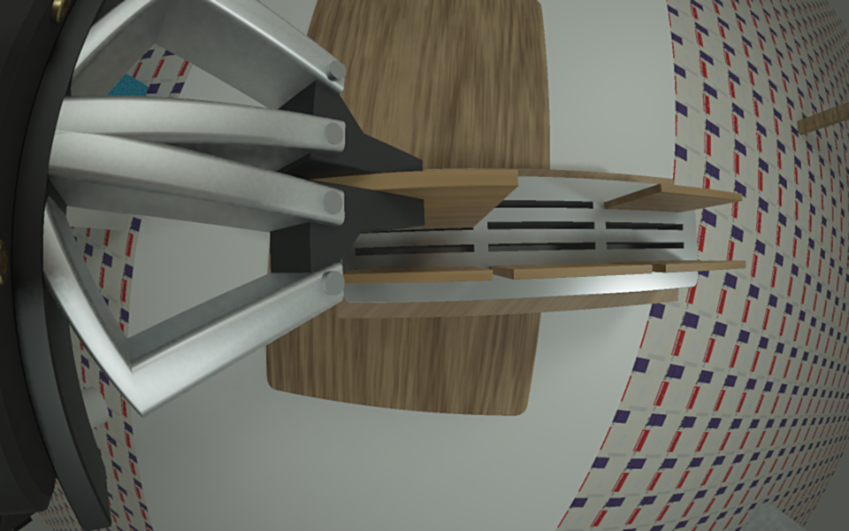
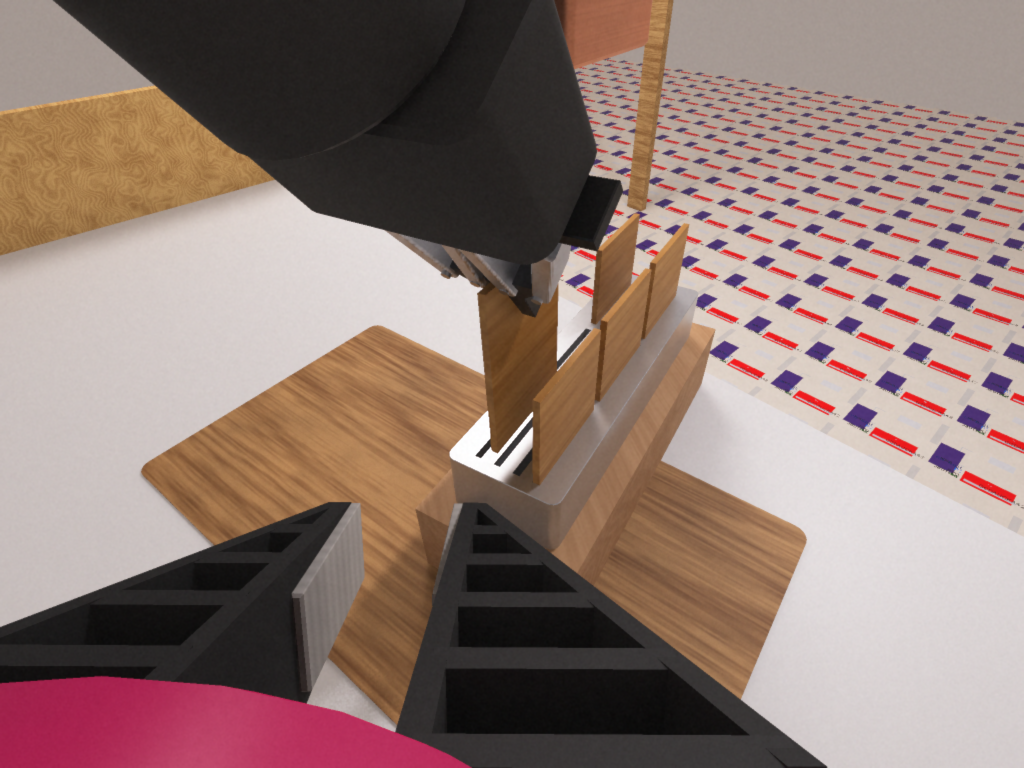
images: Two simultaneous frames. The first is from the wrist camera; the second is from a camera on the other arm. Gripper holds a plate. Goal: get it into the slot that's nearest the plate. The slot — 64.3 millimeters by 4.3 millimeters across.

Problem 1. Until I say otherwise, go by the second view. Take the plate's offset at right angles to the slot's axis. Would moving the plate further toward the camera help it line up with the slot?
No
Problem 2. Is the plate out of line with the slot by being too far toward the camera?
Yes
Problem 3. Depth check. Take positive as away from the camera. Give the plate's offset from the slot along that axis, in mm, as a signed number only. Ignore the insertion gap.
-1.1
